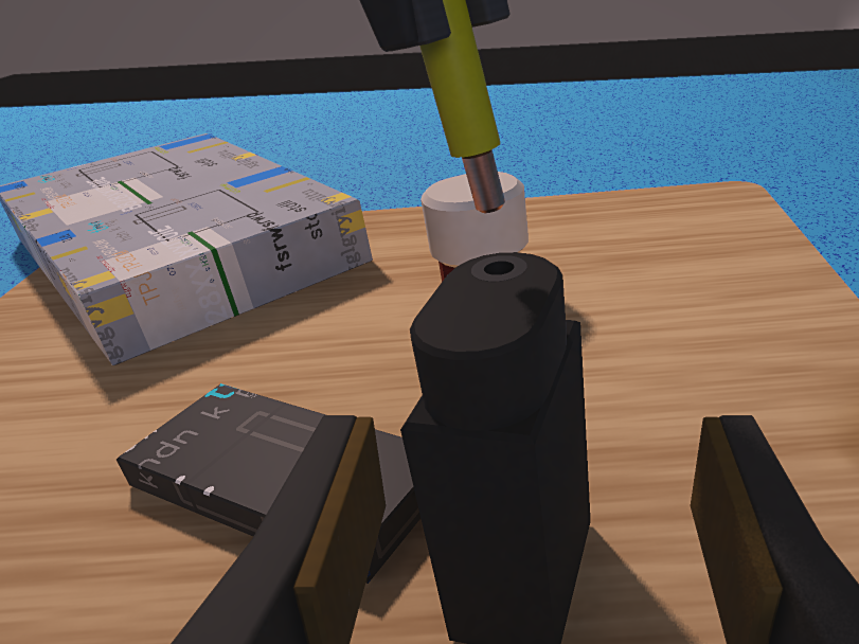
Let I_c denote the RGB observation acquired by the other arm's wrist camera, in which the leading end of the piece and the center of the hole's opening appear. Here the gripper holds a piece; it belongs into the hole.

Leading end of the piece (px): (491, 209)
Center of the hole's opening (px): (499, 268)
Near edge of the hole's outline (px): (499, 275)
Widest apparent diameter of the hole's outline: 31 px
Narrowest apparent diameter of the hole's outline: 14 px
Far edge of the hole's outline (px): (498, 261)
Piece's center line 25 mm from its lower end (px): (453, 65)
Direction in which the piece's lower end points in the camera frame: [0.22, 0.87, 0.45]
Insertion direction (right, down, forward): [0.08, 0.85, 0.53]

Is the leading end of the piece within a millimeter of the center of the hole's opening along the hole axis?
No
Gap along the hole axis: 12 mm
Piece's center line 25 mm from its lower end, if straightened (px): (474, 63)
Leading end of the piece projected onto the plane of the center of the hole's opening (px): (498, 268)

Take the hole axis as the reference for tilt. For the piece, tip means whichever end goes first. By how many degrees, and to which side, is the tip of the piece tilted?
8° to the right

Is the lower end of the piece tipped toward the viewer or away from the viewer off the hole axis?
Toward

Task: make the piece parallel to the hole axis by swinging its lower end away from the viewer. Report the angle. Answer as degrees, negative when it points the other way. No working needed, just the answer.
+5

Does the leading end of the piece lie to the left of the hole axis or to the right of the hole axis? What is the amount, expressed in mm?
0 mm
